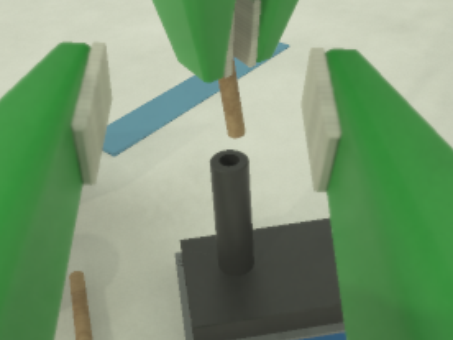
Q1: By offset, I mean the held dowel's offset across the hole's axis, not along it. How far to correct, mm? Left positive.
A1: 2.4 mm
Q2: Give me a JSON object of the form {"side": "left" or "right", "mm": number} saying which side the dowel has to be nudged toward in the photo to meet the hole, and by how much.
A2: {"side": "left", "mm": 2.4}
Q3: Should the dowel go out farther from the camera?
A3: Yes
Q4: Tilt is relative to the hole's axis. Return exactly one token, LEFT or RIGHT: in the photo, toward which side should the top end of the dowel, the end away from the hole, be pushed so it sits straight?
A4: RIGHT
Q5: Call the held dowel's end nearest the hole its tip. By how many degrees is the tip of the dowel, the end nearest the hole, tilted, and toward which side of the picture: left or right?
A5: 5° to the right
